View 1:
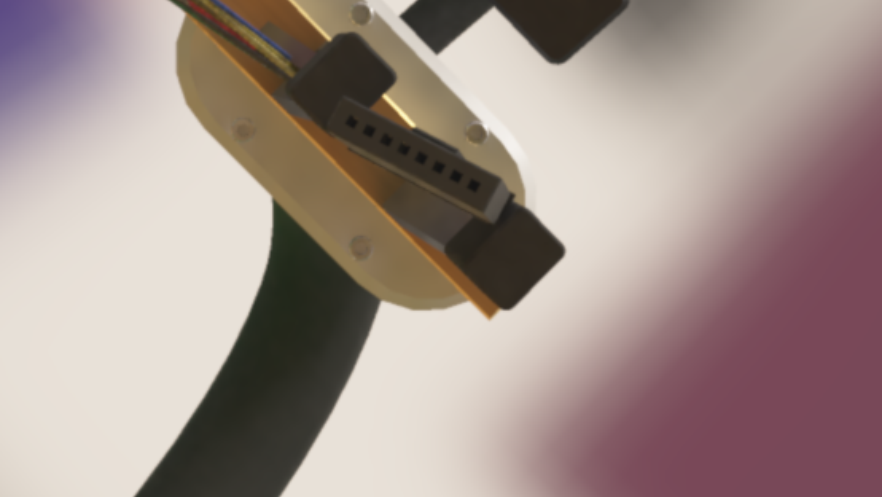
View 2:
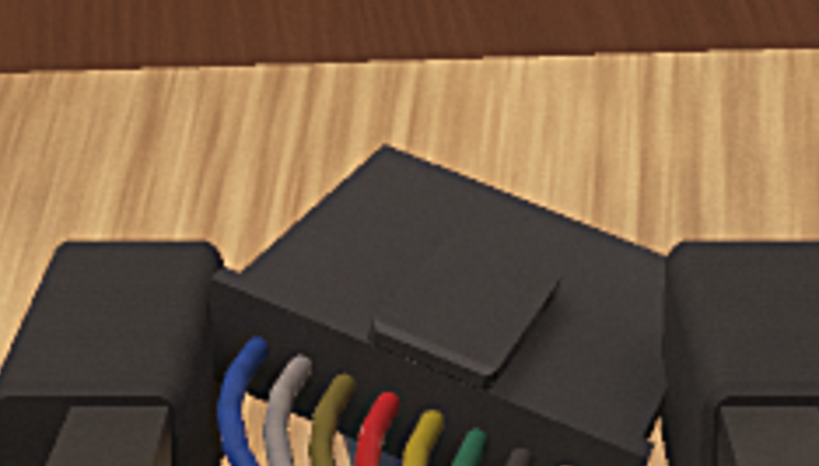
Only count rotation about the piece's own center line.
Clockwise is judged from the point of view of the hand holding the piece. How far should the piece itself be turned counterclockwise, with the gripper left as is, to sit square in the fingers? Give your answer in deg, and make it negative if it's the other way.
+18
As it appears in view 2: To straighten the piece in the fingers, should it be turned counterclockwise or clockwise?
Counterclockwise
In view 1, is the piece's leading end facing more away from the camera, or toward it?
Toward
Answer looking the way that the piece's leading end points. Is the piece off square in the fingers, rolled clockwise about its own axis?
Yes
